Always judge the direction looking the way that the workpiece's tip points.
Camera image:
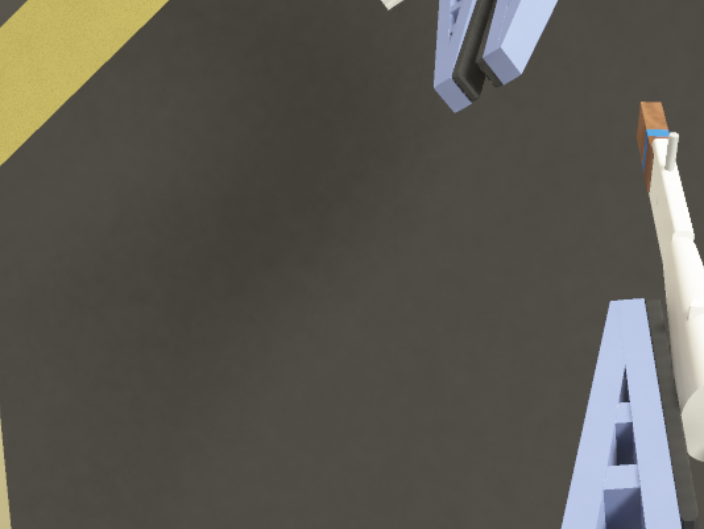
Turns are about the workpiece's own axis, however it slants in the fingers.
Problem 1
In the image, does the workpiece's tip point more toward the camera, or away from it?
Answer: Away

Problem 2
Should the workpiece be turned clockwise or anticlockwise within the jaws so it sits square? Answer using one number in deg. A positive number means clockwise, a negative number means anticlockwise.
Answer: -7.1
